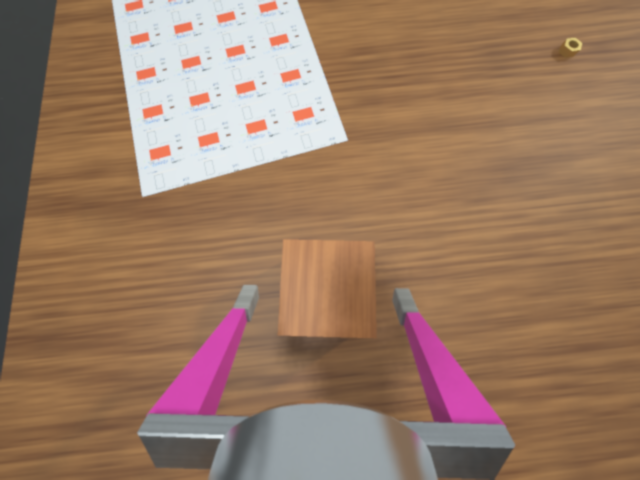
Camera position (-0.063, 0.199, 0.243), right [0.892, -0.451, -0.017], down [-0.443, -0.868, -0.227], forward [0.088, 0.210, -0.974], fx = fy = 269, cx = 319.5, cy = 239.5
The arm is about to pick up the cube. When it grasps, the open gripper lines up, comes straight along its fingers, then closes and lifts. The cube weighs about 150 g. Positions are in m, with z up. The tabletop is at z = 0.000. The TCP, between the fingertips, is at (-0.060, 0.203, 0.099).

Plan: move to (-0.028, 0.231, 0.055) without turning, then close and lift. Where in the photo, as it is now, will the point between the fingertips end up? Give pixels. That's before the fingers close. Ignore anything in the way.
(347, 238)

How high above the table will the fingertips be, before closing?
0.055 m

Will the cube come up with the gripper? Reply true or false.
false

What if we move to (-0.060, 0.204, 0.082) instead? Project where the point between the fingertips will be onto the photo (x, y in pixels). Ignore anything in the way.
(324, 292)

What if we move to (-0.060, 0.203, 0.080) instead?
(325, 294)

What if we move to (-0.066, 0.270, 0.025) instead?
(282, 228)

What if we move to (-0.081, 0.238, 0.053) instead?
(276, 264)

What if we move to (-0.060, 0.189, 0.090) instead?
(337, 317)

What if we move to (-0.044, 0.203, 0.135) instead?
(361, 271)

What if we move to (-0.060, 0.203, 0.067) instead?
(325, 294)
